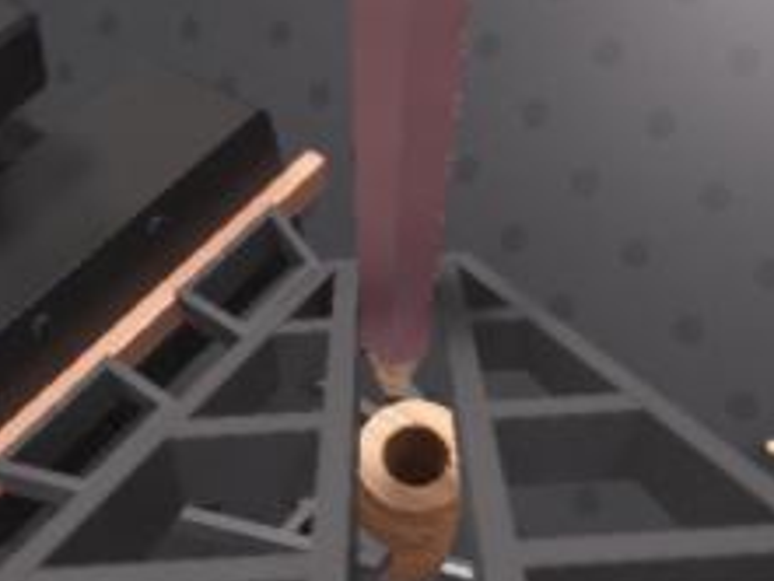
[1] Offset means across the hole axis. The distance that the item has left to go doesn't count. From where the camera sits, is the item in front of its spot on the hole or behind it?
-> behind
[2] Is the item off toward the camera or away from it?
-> away
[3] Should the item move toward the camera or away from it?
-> toward
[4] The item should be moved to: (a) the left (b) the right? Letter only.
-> b
